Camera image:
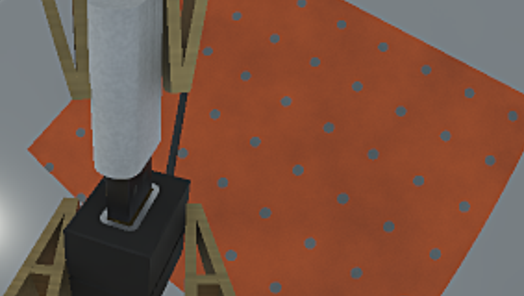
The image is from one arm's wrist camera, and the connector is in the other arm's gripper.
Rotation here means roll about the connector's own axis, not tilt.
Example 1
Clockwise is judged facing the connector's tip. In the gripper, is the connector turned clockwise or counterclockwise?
Counterclockwise

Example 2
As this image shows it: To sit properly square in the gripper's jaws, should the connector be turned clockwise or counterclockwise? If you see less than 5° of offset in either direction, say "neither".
Counterclockwise

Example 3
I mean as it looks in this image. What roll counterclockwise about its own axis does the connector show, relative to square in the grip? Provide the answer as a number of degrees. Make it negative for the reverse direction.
-31
